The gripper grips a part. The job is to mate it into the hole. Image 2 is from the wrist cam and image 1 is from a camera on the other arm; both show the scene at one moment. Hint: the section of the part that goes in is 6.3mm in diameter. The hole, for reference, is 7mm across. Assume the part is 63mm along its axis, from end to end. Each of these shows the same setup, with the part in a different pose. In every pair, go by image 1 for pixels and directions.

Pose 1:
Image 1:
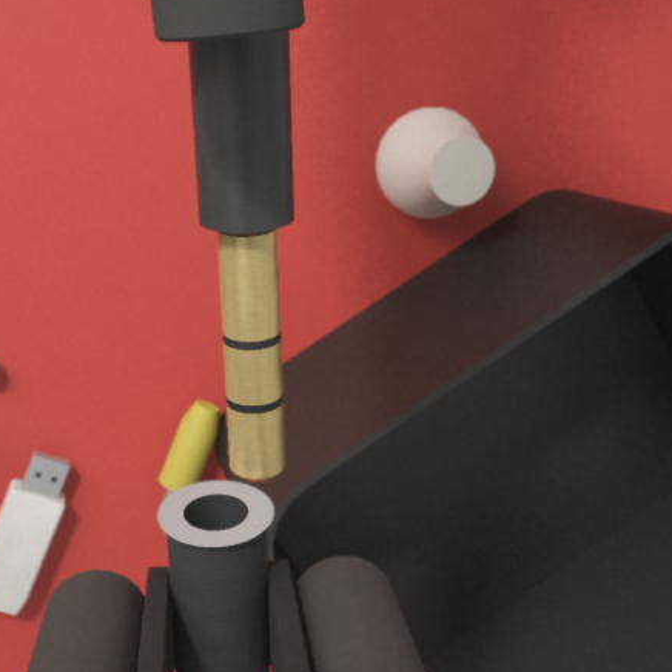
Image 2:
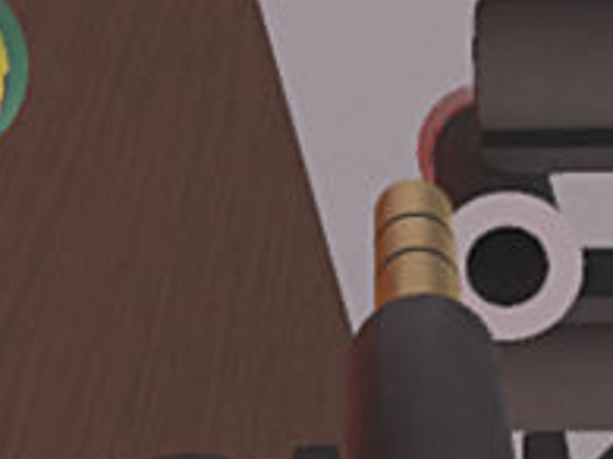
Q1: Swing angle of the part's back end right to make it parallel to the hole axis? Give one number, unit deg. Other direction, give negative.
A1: 1
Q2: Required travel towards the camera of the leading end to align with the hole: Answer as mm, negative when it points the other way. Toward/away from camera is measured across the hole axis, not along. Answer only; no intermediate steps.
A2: 7.7
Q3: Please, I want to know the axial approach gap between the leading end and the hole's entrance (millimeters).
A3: 0.2 mm

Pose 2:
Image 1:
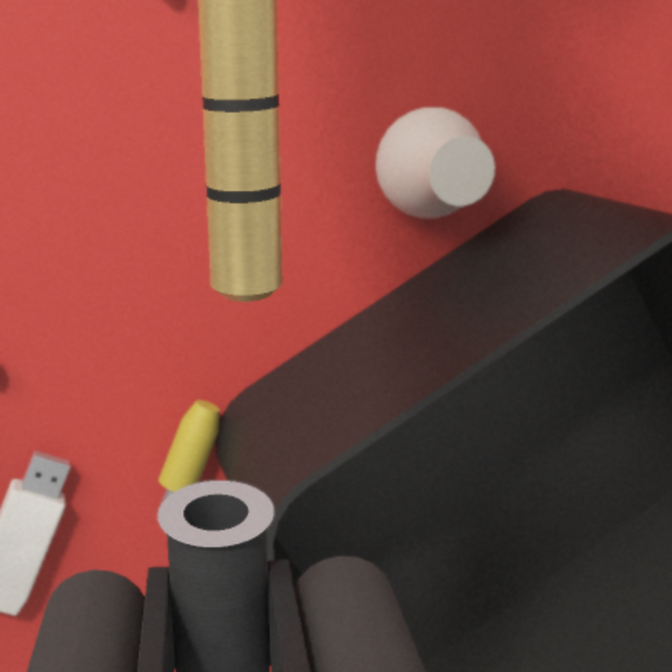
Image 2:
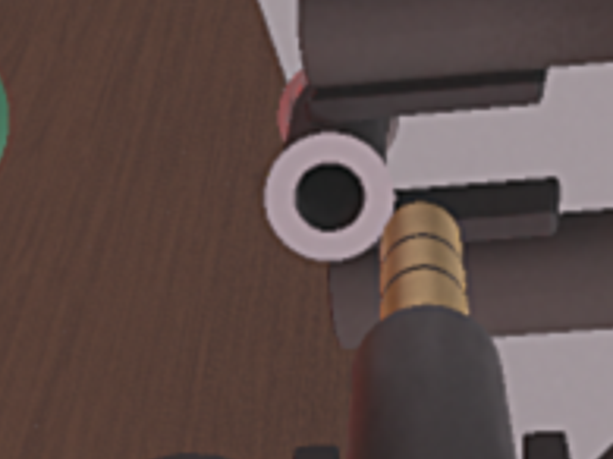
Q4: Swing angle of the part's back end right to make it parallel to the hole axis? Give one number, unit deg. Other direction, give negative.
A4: 0
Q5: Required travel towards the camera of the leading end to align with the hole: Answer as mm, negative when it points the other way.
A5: -8.7
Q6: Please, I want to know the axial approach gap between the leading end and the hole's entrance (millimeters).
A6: 27.8 mm

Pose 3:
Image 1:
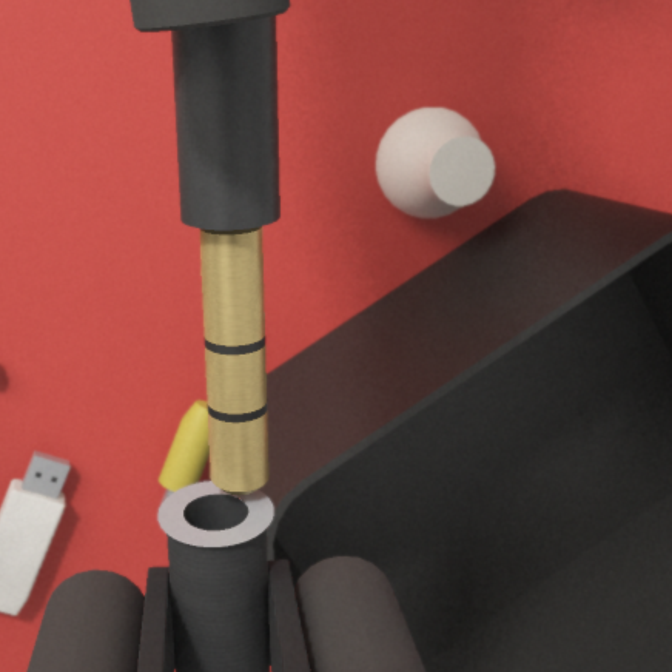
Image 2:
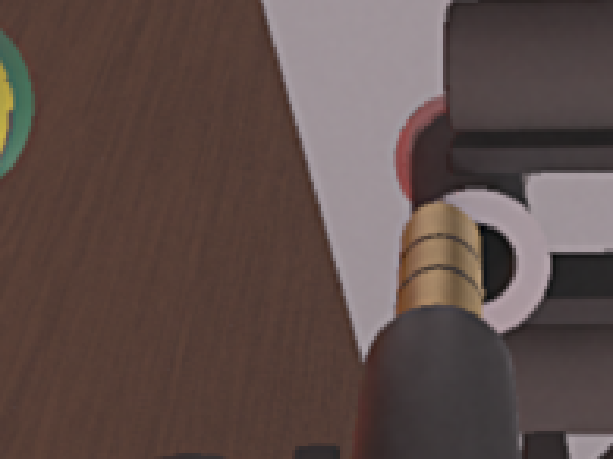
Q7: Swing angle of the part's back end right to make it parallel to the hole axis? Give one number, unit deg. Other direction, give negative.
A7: 0
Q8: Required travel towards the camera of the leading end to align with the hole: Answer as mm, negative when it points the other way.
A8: 2.8
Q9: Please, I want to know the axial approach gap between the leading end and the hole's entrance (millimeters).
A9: 1.5 mm

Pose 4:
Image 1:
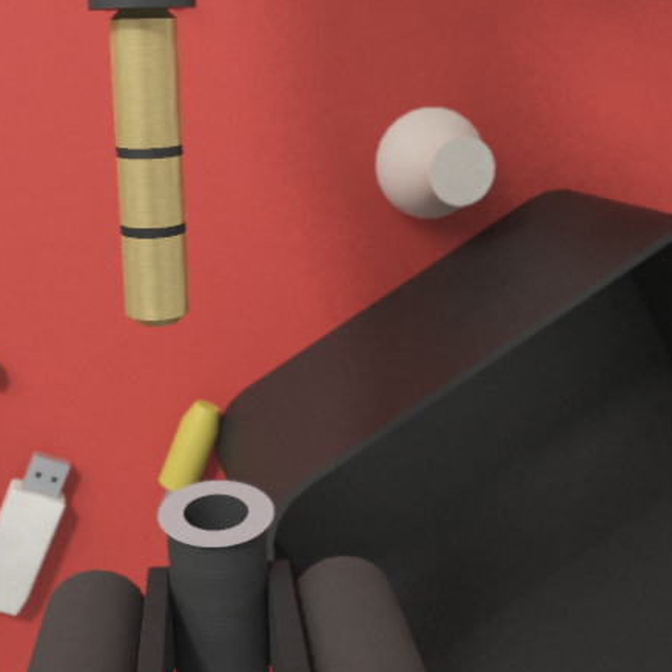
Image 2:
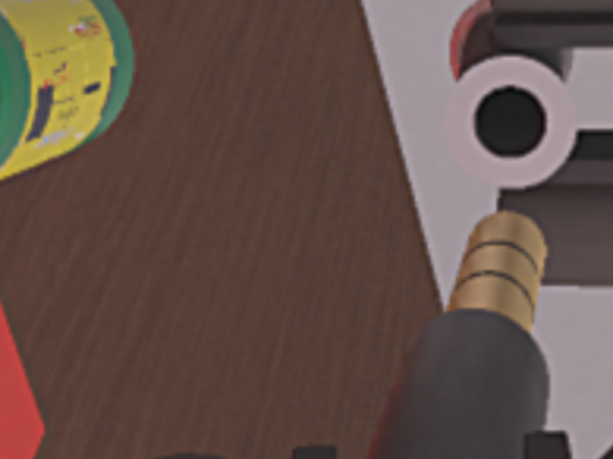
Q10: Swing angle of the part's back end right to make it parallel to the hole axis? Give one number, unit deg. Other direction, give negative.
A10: -1
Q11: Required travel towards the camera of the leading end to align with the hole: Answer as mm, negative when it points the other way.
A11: 0.5
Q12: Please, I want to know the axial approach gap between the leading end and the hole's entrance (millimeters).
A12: 22.1 mm

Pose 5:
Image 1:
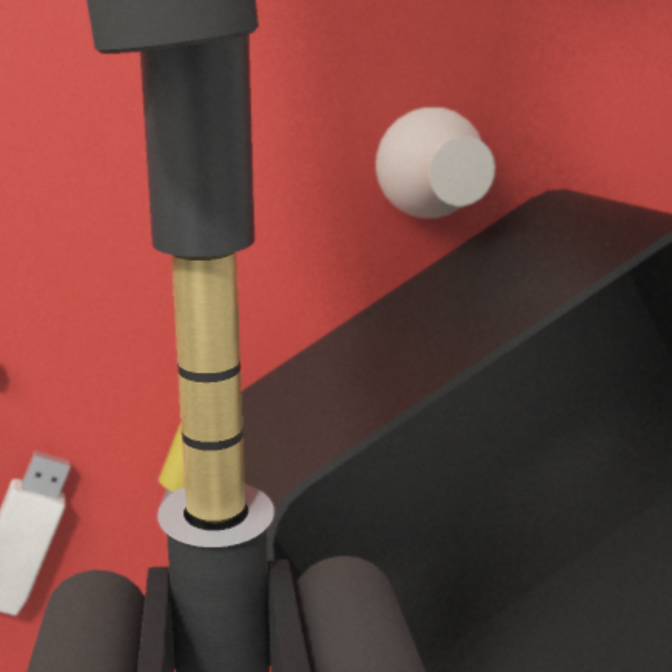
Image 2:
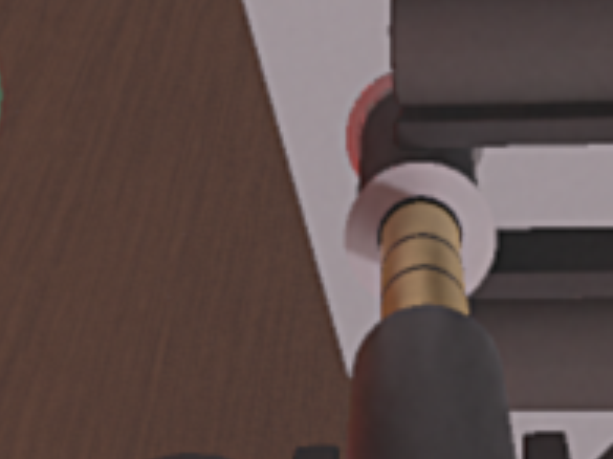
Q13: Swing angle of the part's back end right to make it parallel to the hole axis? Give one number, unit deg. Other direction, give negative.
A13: 0
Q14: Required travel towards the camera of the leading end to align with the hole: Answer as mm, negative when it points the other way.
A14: 0.0
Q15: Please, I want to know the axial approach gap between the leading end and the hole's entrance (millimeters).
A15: 0.1 mm

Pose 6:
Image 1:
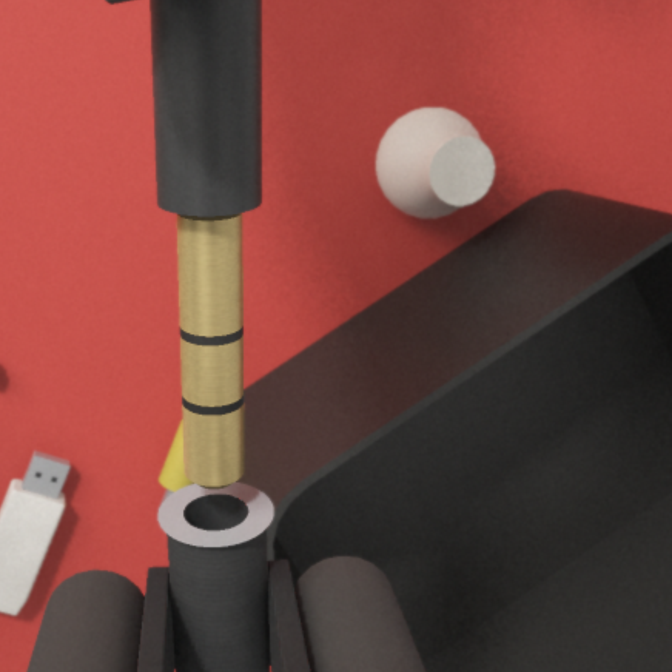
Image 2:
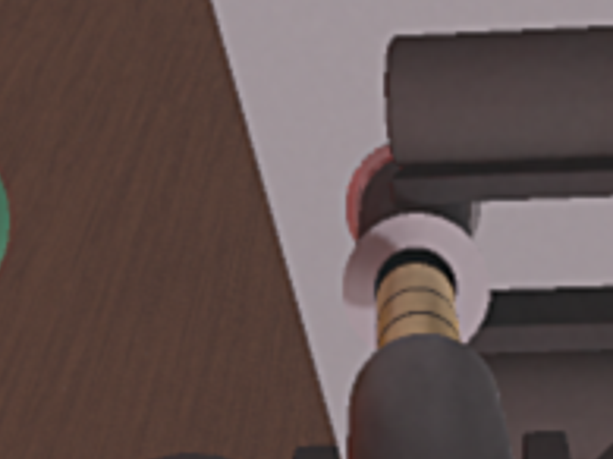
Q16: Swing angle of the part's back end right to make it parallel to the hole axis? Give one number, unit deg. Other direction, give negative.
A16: -1
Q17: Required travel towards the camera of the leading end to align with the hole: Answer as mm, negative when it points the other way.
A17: 0.1
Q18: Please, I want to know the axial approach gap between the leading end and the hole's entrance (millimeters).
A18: 4.1 mm
